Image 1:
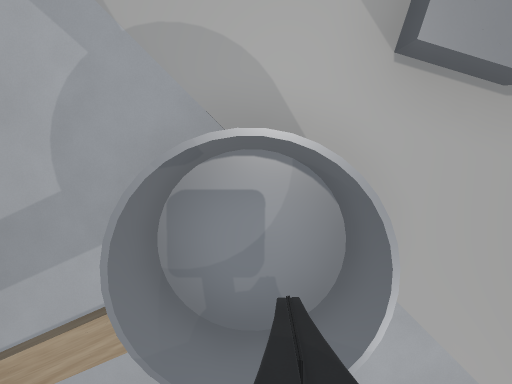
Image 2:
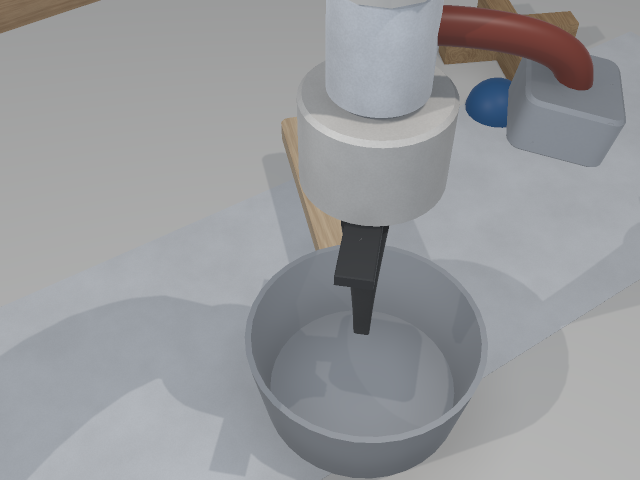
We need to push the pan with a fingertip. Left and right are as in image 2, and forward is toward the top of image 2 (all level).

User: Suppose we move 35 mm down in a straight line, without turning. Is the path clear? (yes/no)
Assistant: yes
